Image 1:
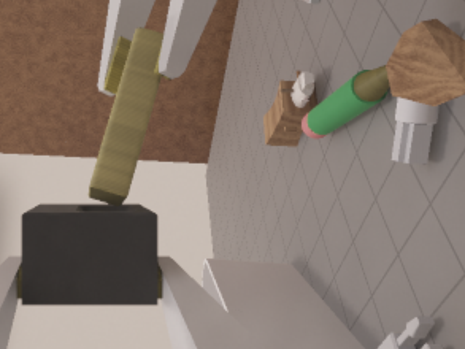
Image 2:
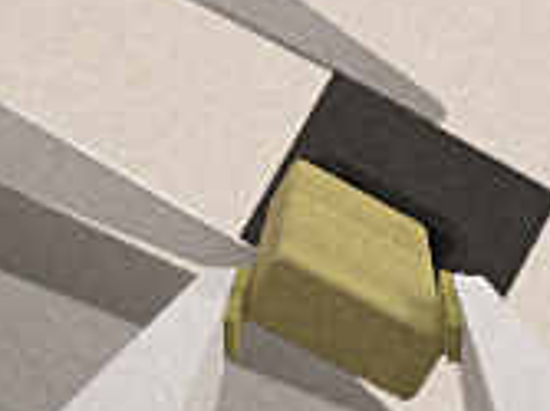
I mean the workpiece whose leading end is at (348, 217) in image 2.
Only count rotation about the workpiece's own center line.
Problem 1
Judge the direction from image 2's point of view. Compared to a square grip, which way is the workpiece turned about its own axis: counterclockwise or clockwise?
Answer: Clockwise
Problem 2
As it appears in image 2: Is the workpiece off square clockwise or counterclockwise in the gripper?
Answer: Clockwise
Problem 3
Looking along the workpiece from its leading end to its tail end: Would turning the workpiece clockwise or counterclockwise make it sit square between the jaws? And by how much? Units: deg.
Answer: Clockwise, 28°
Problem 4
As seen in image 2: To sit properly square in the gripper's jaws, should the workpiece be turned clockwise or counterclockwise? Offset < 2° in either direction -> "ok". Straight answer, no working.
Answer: Counterclockwise
